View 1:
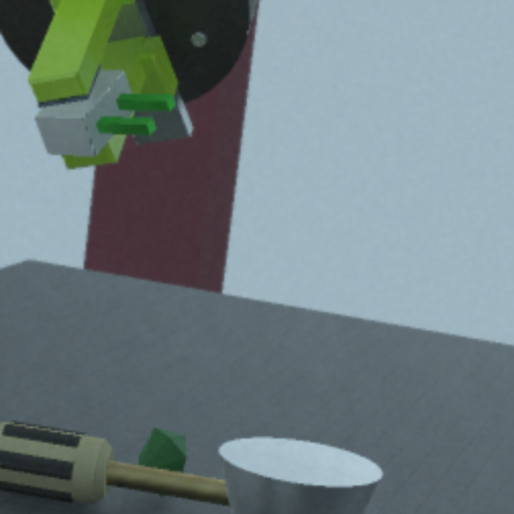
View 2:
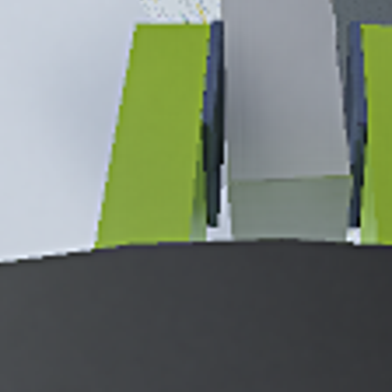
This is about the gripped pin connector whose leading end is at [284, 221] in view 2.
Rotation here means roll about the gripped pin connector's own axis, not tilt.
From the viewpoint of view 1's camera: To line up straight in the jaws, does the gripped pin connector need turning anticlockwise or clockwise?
anticlockwise

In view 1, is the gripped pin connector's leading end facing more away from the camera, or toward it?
toward

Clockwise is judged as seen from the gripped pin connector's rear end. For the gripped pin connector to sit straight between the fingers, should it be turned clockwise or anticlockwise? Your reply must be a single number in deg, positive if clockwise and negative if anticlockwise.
4.2

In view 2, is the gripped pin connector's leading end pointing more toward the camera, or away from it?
away

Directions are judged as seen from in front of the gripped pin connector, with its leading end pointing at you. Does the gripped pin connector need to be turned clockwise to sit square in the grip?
no
